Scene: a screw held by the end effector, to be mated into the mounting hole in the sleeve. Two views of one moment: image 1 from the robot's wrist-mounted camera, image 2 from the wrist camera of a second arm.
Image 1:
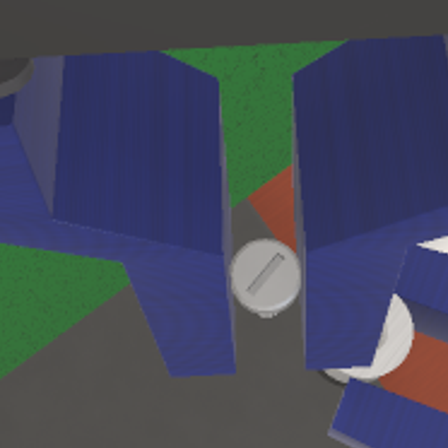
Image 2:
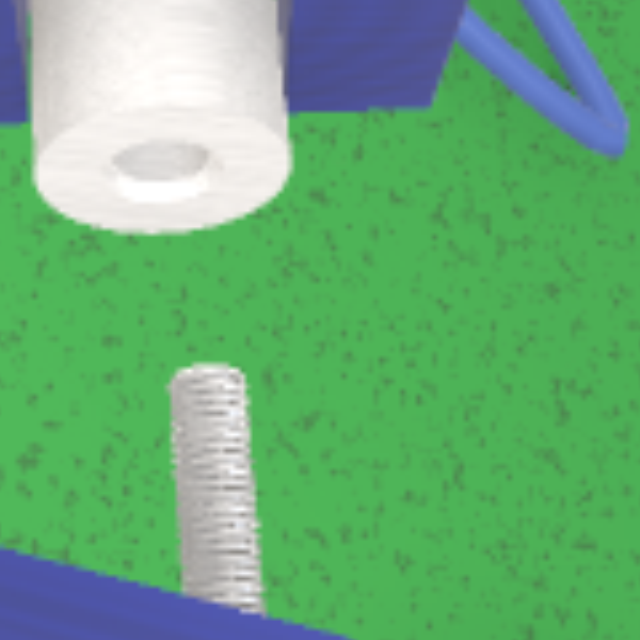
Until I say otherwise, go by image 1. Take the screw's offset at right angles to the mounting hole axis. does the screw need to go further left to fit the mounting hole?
no
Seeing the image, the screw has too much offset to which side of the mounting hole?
The left
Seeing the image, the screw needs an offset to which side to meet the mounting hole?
The right
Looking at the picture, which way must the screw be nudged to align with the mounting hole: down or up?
Down
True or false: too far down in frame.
False
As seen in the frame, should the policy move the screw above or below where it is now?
Below
